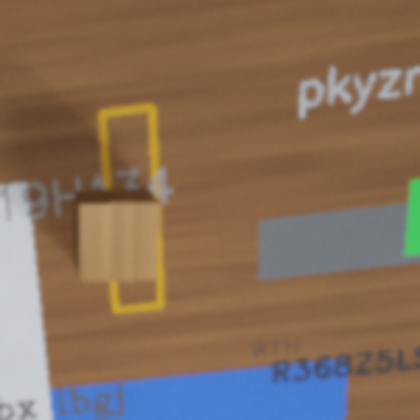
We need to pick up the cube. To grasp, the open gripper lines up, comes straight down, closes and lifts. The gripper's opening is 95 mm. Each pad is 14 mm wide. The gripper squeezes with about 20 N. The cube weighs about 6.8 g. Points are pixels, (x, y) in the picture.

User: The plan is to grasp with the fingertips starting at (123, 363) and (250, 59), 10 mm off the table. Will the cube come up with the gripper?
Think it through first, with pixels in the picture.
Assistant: Way in: clear.
The fingers overlap it by 12 mm from their tips.
They only catch its edge, so the first finger pushes it aside.
Answer: No
